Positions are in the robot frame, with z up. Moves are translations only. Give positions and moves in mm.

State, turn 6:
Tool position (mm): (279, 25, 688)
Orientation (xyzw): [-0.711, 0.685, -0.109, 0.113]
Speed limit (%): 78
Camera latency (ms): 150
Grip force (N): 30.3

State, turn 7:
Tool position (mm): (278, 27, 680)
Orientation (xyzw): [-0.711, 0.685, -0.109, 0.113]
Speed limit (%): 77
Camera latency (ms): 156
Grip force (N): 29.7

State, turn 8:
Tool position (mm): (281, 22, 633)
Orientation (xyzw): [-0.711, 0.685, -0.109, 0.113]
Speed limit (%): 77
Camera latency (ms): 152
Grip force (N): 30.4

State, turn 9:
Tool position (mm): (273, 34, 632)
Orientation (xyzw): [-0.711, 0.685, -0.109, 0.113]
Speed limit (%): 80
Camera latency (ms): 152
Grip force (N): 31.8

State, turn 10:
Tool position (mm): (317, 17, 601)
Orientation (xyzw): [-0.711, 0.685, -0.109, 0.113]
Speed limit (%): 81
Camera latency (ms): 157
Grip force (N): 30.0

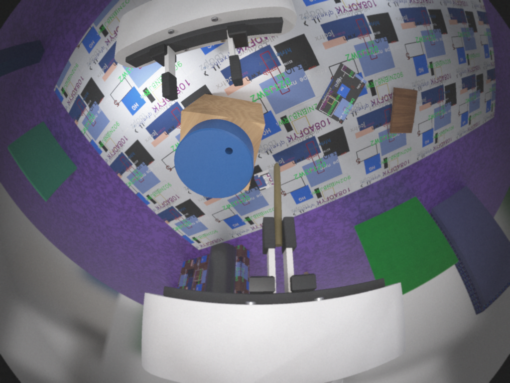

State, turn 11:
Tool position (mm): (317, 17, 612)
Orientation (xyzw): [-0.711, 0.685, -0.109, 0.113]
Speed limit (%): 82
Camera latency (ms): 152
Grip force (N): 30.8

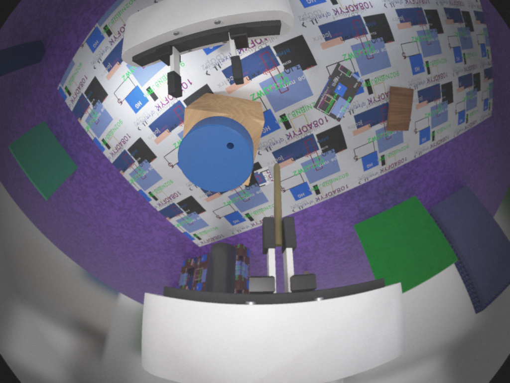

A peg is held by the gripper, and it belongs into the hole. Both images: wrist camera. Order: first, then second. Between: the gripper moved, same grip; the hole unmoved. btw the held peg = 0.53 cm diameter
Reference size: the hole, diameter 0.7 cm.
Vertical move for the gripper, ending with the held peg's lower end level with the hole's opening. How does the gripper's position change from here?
(0, 0, -29)
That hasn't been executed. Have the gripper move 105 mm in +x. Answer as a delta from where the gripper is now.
(105, 0, 0)
